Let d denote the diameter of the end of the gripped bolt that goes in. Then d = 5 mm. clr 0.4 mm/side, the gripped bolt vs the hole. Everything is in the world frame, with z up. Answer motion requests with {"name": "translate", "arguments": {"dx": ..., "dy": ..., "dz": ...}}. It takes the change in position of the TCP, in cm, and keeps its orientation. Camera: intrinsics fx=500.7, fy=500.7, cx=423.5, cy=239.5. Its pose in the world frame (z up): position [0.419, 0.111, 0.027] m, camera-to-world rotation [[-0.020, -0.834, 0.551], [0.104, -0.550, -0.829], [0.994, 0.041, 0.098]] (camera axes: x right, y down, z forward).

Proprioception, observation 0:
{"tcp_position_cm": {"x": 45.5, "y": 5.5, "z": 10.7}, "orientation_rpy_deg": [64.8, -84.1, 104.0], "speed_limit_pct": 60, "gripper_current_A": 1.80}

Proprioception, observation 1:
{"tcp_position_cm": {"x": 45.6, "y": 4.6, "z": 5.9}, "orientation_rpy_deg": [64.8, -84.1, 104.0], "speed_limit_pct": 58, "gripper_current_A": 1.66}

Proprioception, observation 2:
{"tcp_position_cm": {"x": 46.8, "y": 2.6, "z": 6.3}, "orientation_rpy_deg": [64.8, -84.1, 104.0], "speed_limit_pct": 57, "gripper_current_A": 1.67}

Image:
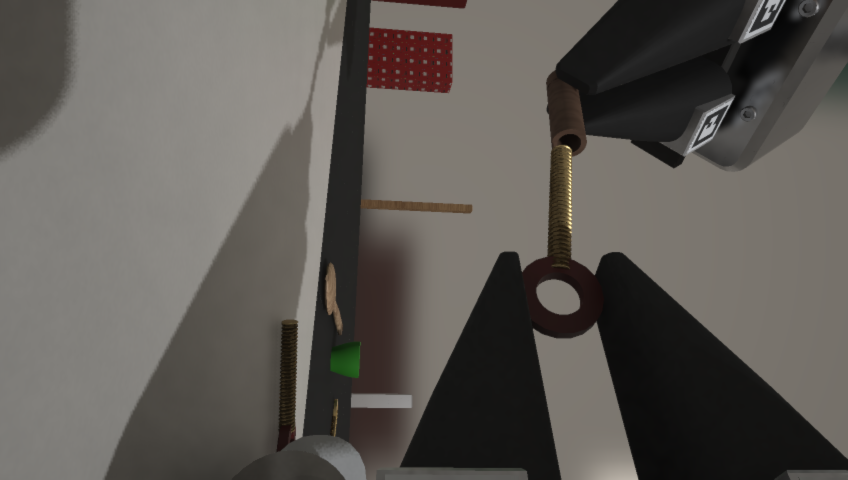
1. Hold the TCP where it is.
{"name": "translate", "arguments": {"dx": 0.0, "dy": 0.0, "dz": 0.0}}
